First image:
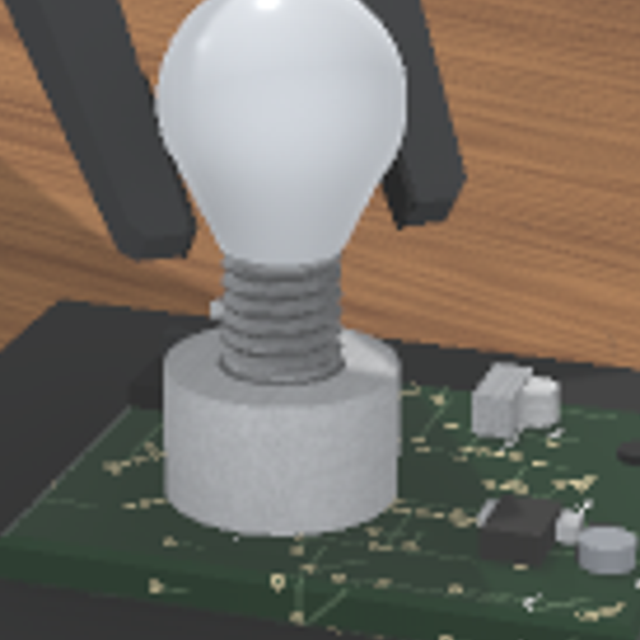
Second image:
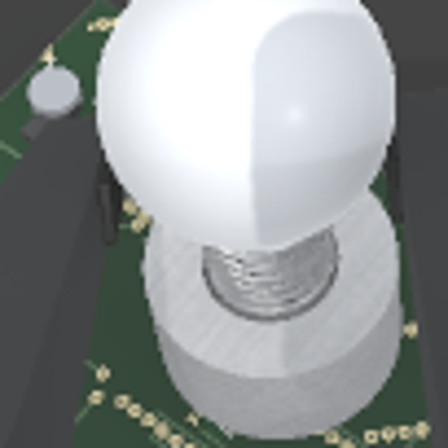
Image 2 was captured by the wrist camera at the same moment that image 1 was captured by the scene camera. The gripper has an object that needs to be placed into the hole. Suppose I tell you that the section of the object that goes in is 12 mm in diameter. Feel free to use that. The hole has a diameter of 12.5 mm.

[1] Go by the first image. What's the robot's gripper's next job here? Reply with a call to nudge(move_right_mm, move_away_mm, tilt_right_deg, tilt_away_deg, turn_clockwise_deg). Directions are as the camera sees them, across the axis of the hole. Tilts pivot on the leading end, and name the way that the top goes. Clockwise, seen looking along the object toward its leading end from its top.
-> nudge(0.0, 0.0, 0, 0, 0)
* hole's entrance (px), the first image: (281, 363)
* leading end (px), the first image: (281, 361)
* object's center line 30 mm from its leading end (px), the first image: (282, 63)
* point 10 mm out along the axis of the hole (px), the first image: (281, 265)
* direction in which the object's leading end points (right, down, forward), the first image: [0.00, 0.96, 0.29]
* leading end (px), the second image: (270, 259)
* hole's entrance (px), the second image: (270, 260)
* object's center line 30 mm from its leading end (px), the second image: (241, 73)
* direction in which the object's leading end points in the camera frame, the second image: [0.10, 0.60, 0.80]
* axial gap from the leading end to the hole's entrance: 0 mm
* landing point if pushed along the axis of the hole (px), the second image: (270, 259)
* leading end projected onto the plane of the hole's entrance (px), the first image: (281, 363)
